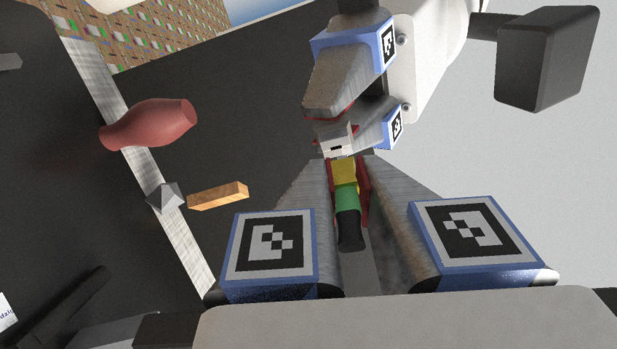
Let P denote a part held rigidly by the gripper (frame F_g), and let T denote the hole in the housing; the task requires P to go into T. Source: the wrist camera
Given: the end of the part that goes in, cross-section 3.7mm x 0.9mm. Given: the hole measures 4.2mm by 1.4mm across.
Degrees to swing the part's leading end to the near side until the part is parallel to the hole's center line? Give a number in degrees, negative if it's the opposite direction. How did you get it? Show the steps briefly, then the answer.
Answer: If it were straight, the part would be seen about 36° from end-on
It's seen about 35° from end-on
Its rear end leans 36 - 35 = 1° to the near side, so its leading end points to the far side
So: 1
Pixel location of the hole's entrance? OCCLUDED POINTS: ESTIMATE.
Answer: [336, 147]
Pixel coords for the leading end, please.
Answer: [342, 157]
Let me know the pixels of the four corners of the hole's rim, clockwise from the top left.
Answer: [330, 147], [341, 144], [341, 147], [331, 150]
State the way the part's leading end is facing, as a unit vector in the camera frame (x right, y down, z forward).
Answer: [0.05, -0.62, 0.78]
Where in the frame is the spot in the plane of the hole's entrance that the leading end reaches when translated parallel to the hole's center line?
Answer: [340, 146]
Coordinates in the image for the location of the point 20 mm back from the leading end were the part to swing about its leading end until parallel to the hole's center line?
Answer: [349, 195]
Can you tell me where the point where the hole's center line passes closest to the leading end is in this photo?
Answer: [337, 158]
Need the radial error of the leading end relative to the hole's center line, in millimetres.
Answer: 1.6 mm
